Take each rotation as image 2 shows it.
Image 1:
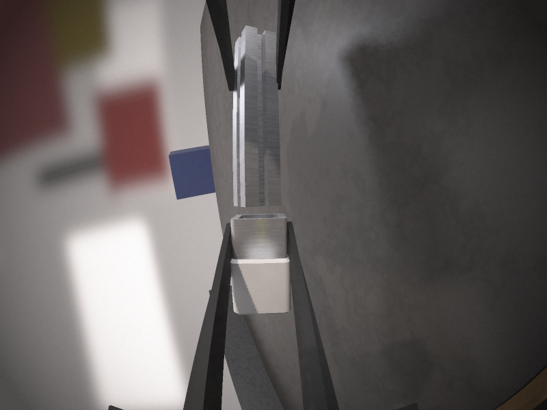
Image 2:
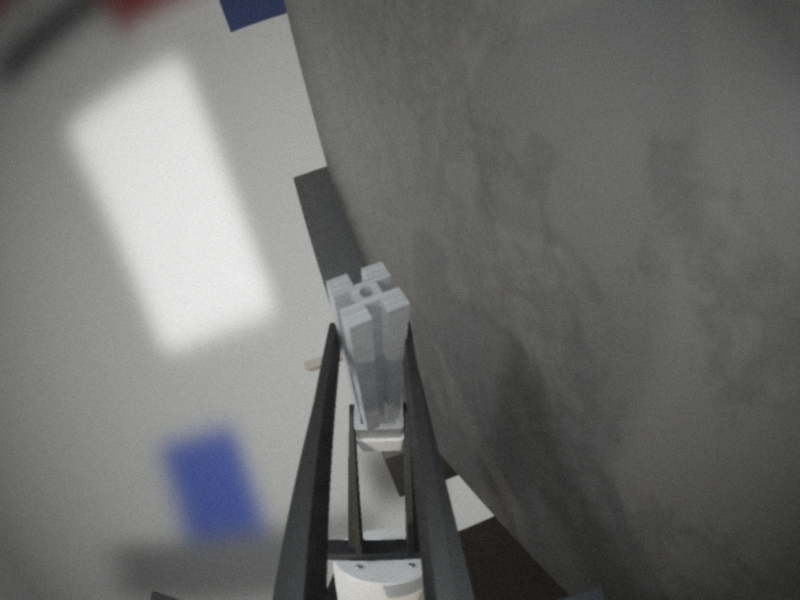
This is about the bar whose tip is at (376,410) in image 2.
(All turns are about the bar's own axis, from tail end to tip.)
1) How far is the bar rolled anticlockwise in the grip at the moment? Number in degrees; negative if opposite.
25
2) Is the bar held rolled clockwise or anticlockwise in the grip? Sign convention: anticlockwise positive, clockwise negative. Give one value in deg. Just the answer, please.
25
